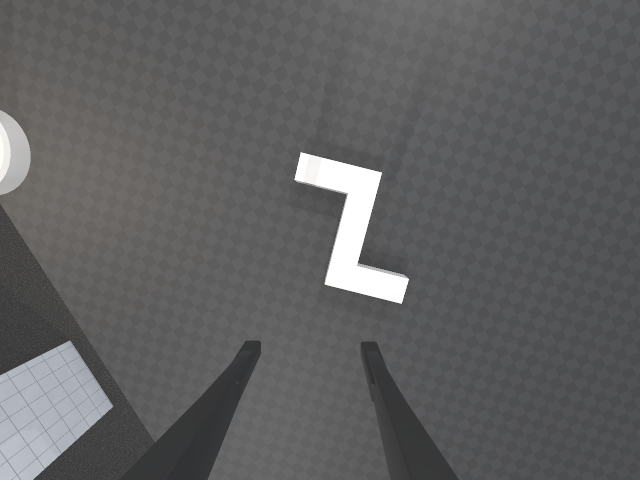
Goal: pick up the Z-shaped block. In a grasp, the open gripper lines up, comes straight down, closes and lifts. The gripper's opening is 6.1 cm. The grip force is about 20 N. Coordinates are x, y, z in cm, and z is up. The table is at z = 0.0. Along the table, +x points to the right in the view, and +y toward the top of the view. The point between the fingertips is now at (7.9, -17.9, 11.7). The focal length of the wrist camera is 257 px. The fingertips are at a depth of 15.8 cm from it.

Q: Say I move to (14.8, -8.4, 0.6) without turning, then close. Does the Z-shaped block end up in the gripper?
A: No.
